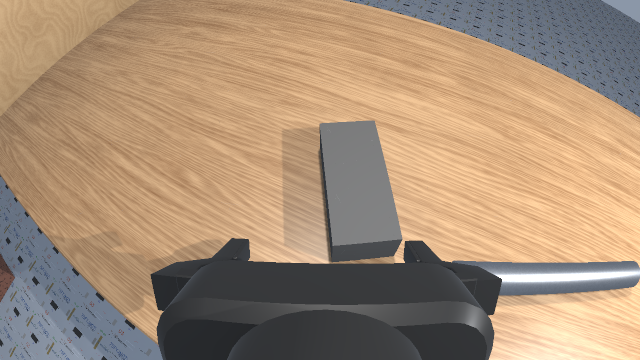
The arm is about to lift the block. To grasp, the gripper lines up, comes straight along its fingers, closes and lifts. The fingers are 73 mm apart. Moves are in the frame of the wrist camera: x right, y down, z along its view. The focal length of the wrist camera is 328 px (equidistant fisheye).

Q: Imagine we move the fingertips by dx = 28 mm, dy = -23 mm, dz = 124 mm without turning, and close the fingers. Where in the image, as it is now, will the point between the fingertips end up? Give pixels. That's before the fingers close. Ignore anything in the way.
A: (356, 191)

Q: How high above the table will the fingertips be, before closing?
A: 12 mm

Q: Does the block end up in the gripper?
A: Yes
